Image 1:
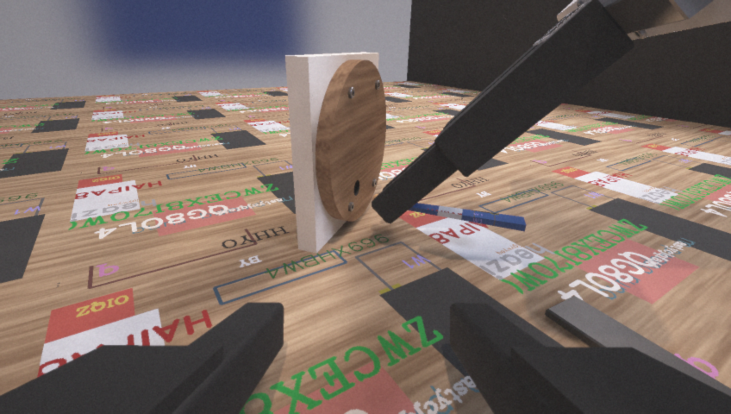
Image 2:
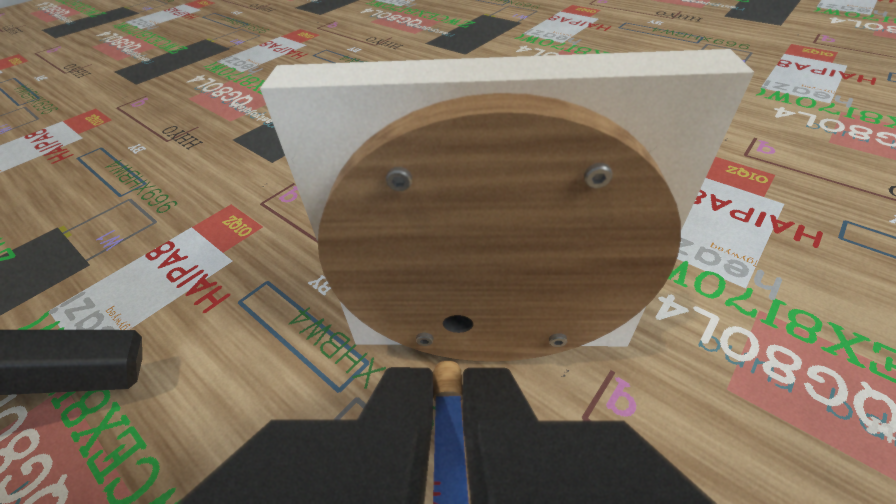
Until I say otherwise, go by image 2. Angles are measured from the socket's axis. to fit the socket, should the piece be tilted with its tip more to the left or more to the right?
right
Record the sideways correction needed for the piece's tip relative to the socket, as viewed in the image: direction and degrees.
Right, 4°
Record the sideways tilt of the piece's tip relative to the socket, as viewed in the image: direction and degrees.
Left, 4°
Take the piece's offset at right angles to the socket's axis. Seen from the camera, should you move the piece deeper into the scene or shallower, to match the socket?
Shallower
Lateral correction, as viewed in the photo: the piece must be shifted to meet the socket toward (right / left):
Right
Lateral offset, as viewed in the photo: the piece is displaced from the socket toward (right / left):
Left
